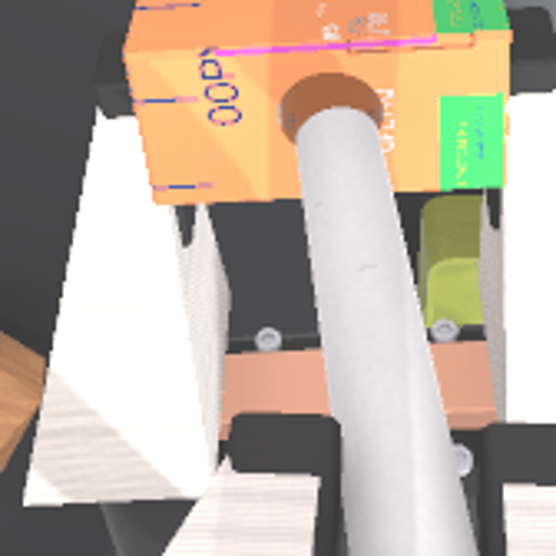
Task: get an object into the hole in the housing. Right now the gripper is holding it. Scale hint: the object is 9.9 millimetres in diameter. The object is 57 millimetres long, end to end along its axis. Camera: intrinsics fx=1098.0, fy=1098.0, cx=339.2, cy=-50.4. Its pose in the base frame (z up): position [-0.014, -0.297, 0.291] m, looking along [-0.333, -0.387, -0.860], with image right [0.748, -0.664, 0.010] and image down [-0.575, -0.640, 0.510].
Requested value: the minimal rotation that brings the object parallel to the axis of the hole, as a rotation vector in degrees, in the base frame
[-4, -5, 0]
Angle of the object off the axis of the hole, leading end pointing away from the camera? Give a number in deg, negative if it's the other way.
0
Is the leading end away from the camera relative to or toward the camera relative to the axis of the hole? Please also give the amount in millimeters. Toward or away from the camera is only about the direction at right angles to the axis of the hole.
0 mm
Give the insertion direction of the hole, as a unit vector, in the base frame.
[0.00, 0.00, -1.00]
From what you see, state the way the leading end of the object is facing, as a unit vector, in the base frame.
[-0.09, 0.07, -0.99]
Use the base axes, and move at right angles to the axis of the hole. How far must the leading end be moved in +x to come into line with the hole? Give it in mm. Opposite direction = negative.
-1
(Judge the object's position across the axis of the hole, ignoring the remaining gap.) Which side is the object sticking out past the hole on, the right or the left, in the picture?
right
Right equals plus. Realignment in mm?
-1 mm
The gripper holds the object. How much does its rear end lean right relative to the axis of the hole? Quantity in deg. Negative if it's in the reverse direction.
6
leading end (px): [337, 140]
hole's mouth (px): [330, 115]
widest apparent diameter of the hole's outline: 107 px
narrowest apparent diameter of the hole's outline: 83 px
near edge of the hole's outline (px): [330, 72]
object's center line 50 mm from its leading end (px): [413, 554]
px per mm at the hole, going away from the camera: 6.5
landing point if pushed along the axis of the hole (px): [337, 115]
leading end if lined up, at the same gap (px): [330, 140]
